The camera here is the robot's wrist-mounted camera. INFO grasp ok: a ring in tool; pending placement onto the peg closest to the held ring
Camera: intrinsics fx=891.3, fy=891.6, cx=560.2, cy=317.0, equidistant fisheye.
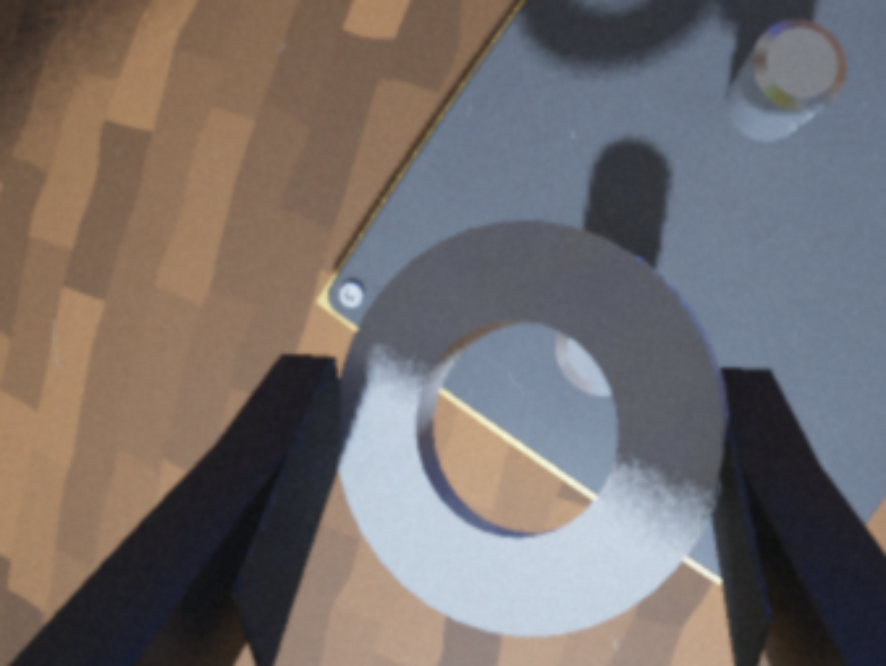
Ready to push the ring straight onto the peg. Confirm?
Not yet. Swing the ring's tail end 15° right and 8° down in the image, pivoting on its leading end. Shift the ring 7 mm right and 3 mm up in the image. Then guide it straight on.
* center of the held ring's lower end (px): x=527, y=428
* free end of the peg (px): x=604, y=348
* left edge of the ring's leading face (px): x=355, y=422
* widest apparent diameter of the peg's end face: 74 px
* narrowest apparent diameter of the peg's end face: 73 px
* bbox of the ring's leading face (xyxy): [355, 228, 729, 625]
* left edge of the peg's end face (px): x=567, y=348
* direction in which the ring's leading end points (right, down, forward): [0.33, 0.08, 0.94]
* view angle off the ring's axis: 21°
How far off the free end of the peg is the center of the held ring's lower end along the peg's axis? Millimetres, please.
Can't tell exactly from nearly end-on: roughly 49 to 64 mm. A look from the side would help.
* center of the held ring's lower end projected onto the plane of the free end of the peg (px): x=560, y=368
